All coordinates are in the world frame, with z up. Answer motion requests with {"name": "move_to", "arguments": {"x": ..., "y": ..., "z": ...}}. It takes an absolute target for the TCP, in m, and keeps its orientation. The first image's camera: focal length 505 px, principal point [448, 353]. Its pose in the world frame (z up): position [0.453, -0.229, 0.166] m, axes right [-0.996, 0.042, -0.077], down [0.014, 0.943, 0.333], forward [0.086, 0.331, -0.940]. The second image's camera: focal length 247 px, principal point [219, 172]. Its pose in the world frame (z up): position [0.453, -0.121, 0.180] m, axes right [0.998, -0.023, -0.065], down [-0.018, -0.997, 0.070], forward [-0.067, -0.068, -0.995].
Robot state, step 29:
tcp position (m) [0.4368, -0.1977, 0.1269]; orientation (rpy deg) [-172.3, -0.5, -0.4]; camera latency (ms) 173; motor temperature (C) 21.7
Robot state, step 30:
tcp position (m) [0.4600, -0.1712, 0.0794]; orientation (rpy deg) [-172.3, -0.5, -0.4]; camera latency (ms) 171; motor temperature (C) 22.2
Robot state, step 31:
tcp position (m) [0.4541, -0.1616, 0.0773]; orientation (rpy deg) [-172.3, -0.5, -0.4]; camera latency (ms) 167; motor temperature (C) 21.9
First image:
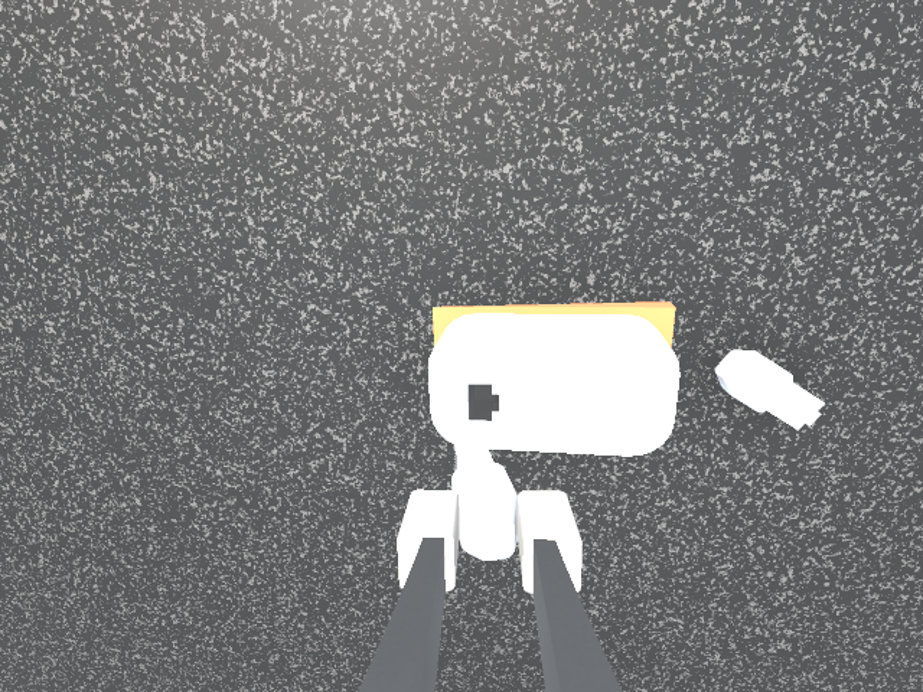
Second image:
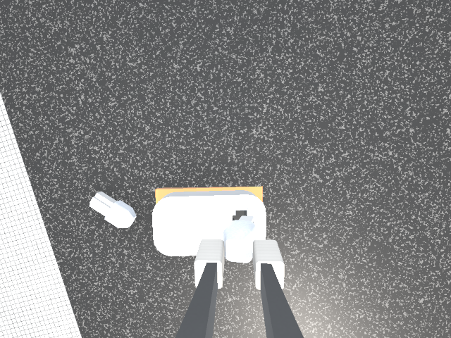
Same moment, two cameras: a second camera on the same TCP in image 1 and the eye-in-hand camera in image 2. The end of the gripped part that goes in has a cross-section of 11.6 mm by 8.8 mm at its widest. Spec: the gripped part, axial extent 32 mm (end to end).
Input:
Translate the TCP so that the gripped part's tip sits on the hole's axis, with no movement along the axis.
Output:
{"name": "move_to", "arguments": {"x": 0.4540, "y": -0.1651, "z": 0.0773}}
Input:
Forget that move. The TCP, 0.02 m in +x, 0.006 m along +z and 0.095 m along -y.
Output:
{"name": "move_to", "arguments": {"x": 0.4741, "y": -0.2566, "z": 0.0833}}
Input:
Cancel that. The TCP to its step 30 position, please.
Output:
{"name": "move_to", "arguments": {"x": 0.4600, "y": -0.1712, "z": 0.0794}}
